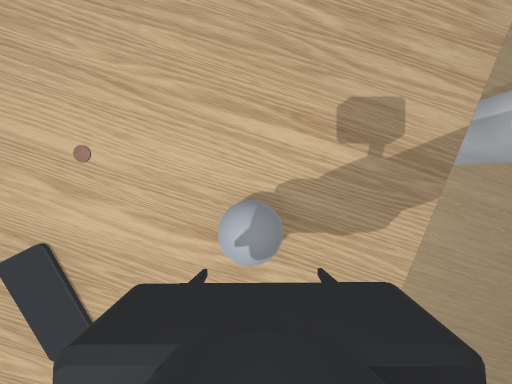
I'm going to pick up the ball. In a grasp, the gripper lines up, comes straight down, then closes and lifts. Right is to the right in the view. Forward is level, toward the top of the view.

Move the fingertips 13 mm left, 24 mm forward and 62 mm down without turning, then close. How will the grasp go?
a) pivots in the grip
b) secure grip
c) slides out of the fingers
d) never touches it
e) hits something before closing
c

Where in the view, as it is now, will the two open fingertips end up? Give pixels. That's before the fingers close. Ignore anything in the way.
[210, 220] and [288, 219]

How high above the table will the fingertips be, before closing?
49 mm

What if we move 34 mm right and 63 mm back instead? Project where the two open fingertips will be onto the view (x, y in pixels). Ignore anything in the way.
[254, 353] and [360, 353]

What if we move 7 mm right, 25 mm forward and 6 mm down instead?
[217, 236] and [325, 234]
